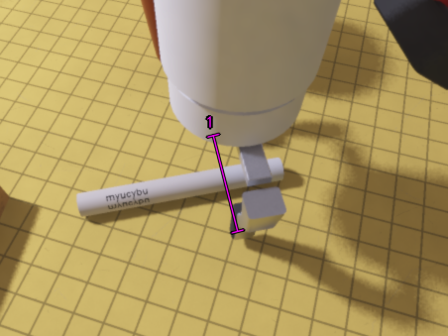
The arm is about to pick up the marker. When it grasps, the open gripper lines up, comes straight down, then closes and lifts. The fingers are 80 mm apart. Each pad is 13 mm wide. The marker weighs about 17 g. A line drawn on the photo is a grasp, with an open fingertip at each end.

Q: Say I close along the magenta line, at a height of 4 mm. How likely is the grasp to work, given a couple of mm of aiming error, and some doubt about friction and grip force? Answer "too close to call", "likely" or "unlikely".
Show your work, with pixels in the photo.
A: Open fingertips: (213, 135) and (237, 231)
Way in: clear.
The fingers overlap it by 12 mm from their tips.
Width at the pads: 16 mm
Once gripped, the pads press on it head-on.
Weight: about 17 g
Center of mass: (182, 186), 30 mm horizontally from the middle of where it's gripped
The pads can hold that.
Answer: likely
